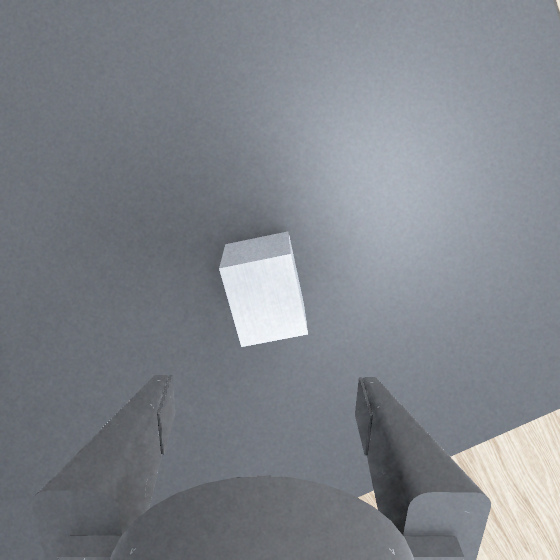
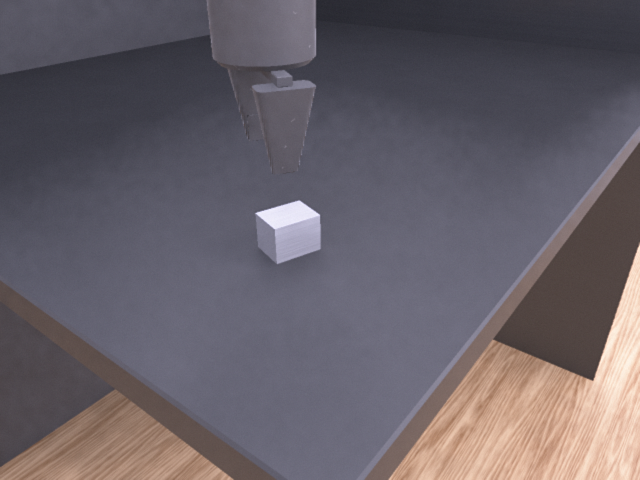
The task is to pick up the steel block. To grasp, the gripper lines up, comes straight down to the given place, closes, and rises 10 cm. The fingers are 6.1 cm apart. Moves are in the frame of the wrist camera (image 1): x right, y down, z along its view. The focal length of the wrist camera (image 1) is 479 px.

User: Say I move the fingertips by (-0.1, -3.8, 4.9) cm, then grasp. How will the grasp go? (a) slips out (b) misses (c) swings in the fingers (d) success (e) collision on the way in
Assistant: d
